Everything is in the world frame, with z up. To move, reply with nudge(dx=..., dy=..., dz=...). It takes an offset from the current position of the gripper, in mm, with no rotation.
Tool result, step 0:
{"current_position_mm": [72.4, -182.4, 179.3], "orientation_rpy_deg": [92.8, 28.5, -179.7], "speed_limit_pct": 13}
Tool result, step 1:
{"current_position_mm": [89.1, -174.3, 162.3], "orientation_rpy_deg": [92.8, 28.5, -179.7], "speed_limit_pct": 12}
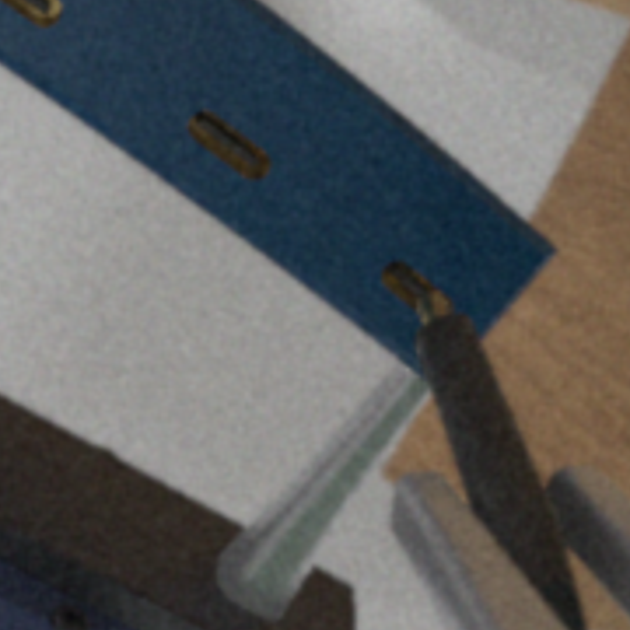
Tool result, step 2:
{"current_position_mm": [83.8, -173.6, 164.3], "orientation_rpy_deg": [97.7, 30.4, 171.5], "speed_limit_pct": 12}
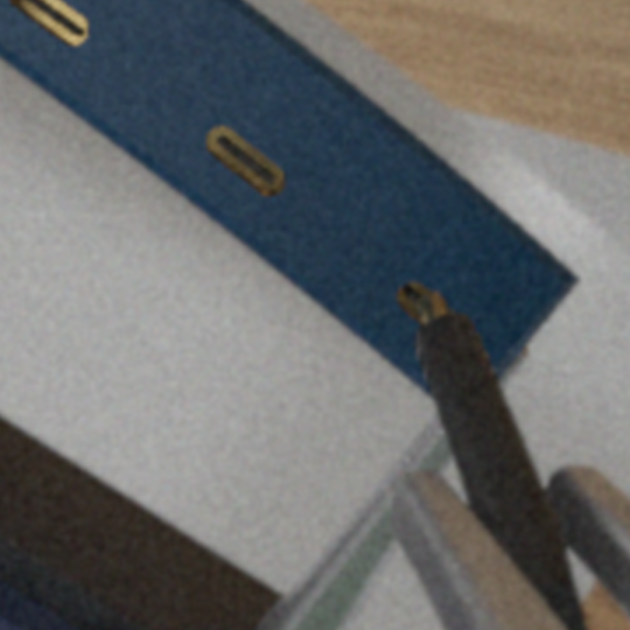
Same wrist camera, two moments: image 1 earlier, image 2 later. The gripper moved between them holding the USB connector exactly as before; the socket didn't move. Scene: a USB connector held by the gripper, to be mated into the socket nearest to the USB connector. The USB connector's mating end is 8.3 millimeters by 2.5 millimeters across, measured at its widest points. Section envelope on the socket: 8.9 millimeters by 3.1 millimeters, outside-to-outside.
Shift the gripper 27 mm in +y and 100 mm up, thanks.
nudge(dx=0.0, dy=27.0, dz=100.0)

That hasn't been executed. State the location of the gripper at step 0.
[72.4, -182.4, 179.3]
